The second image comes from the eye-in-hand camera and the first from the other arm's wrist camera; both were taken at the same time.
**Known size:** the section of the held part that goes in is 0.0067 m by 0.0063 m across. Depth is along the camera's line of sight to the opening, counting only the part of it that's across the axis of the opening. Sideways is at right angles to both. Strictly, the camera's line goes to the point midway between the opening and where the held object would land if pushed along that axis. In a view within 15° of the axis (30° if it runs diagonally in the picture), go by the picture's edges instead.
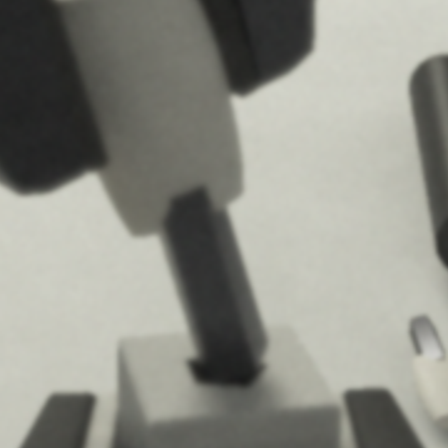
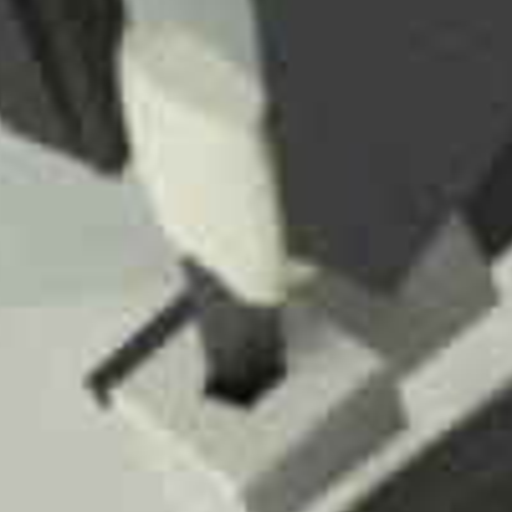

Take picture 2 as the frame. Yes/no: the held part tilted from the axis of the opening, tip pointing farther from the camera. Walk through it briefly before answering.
Tip at [244, 352]
30 mm back along its center line: [205, 142]
If it were straight, that would be at [116, 73]
The difference has a component of 82.0 px closer to the camera
At about 9.6 px/mm, that's 82.0 / 9.6 = 8.5 mm
Its rear end leans asin(8.5 / 30) = 16° that way, so its tip points farther from the camera
So: Yes
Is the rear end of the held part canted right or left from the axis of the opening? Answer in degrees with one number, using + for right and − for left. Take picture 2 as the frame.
+6
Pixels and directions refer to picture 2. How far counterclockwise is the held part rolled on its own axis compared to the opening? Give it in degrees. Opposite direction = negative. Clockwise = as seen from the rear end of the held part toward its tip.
+6
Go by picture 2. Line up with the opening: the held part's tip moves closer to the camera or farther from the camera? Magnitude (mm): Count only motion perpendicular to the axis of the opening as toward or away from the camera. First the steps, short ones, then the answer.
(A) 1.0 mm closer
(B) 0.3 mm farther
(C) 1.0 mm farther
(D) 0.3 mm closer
Picture 2: tip at [244, 352], opening at [244, 373]
Picture 1: tip at [235, 361], opening at [225, 368]
Let g be the gap along the axis, d the offset away from picture 2's camera, and s the offset to the right in picture 2
s ≈ 0.8 mm
In picture 2 it looks 1.6 mm out along the axis: 0.68 g + 0.73 d = 1.6
In picture 1 it looks 0.7 mm out along the axis: 0.89 g - 0.07 d - 0.45 s = 0.7
Solving: g = 1.3 mm, d = 1.0 mm
So: A
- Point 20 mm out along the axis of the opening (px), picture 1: [231, 158]
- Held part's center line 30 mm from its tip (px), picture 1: [139, 57]
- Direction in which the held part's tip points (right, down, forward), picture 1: [0.28, 0.93, 0.22]
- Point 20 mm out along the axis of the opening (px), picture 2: [163, 203]
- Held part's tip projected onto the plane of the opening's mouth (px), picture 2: [249, 361]
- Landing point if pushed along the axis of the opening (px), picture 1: [234, 374]
